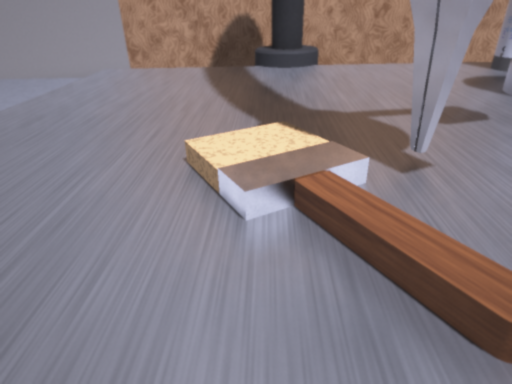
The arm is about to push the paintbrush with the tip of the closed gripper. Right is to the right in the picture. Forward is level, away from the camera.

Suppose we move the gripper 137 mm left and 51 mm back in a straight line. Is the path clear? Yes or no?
No
